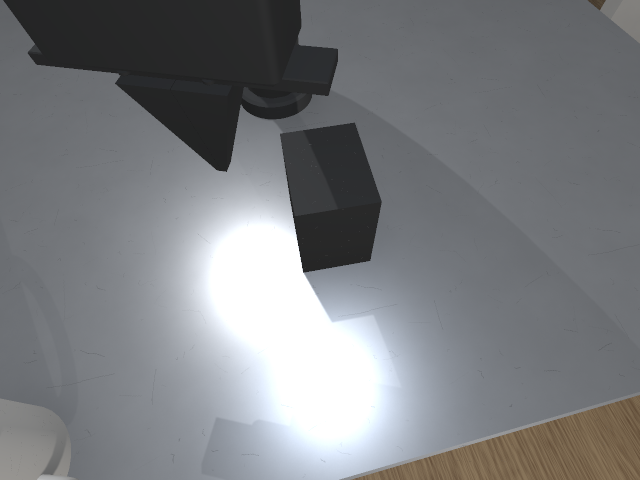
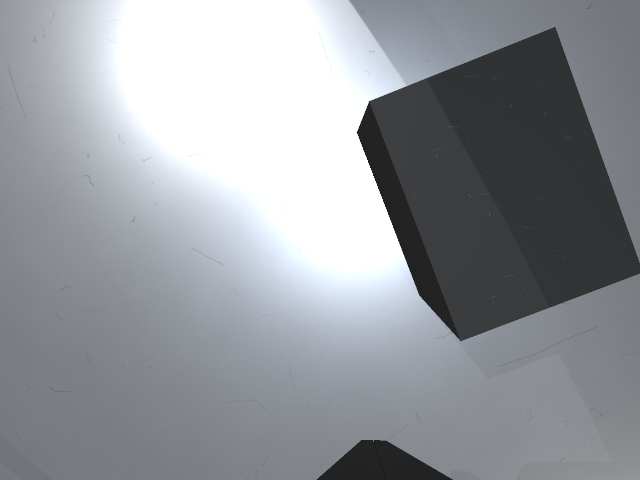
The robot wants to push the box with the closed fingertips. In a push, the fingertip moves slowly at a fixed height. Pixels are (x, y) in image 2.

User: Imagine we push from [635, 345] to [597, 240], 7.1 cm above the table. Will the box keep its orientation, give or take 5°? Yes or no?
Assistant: No
